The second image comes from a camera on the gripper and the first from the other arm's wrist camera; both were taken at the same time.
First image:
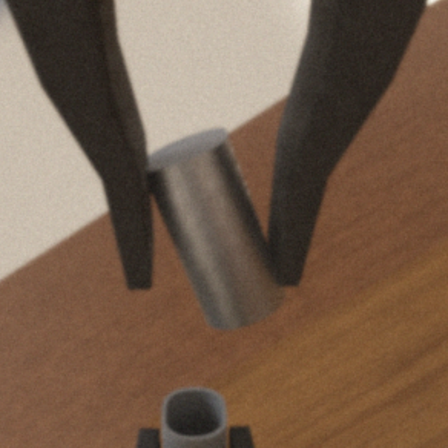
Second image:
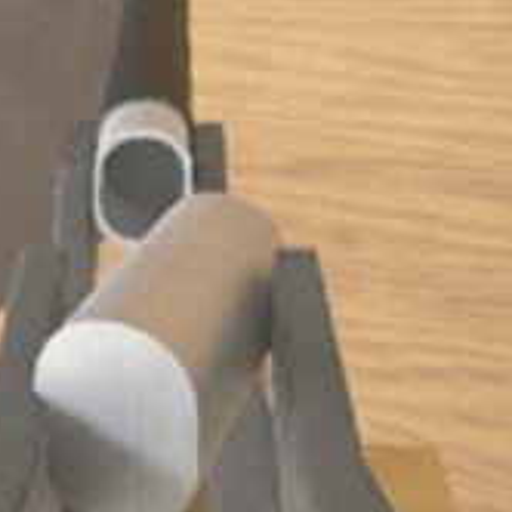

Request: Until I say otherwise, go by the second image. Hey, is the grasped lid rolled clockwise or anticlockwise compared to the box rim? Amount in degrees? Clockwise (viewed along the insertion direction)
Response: 0°
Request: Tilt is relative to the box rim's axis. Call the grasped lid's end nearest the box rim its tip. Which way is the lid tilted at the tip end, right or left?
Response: Right
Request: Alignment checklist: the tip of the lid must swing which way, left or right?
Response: left
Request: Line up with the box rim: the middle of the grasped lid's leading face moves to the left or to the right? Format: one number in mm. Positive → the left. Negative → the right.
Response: +10.7
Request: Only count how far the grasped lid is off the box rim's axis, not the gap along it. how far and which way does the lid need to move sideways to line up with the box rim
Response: 10.7 mm left
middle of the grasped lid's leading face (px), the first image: (244, 300)
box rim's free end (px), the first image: (194, 411)
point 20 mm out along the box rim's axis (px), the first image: (192, 332)
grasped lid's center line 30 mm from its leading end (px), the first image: (191, 166)
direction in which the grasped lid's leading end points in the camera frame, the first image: [0.36, 0.87, 0.34]
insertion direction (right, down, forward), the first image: [0.02, 0.94, 0.35]
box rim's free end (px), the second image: (142, 189)
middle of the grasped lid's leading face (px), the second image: (222, 273)
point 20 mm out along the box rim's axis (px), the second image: (137, 249)
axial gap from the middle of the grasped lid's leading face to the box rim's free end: 26.9 mm
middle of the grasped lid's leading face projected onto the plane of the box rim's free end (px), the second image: (215, 188)
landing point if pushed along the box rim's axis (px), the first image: (242, 409)
